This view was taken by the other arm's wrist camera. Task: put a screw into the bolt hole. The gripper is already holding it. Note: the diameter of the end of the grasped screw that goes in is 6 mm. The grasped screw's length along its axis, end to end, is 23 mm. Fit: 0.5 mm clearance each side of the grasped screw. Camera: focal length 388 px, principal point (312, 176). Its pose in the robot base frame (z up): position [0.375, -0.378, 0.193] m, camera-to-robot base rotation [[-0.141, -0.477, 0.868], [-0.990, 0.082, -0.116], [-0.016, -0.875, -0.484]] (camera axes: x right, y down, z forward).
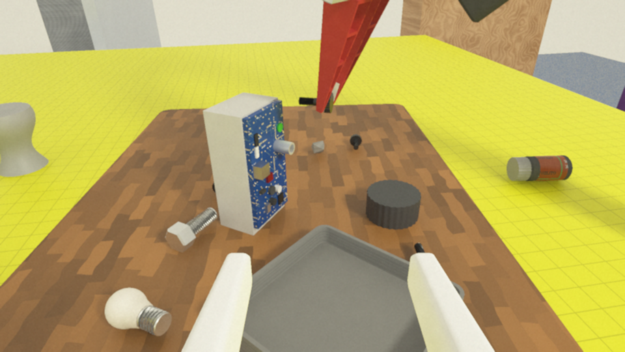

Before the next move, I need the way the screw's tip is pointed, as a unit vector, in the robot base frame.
[0.37, 0.93, 0.01]
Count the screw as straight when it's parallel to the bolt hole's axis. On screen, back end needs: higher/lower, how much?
Lower, 5°
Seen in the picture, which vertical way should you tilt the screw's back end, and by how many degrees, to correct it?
Down, 5°
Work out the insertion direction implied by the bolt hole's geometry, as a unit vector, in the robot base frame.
[0.58, 0.82, 0.00]
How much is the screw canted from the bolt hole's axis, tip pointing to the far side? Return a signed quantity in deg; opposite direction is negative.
-12
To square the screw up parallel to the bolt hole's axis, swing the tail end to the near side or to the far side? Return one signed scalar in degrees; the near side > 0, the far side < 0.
12
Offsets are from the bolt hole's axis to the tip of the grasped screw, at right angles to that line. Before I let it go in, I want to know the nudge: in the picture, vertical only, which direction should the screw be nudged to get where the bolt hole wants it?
Down
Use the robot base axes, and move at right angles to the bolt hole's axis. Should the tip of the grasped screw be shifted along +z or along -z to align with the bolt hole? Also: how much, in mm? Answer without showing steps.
-z, 40.4 mm
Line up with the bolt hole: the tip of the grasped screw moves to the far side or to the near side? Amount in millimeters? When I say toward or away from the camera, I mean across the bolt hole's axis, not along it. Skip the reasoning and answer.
far side, 18.9 mm
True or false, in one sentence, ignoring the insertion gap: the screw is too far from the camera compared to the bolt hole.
False, it is not too far from the camera.
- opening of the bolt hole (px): (291, 148)
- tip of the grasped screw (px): (299, 100)
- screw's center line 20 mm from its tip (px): (327, 102)
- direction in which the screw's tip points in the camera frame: [-0.97, -0.11, 0.21]
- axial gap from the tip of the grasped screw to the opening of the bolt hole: 9.6 mm
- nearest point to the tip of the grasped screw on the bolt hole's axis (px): (302, 150)
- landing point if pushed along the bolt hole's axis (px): (287, 99)
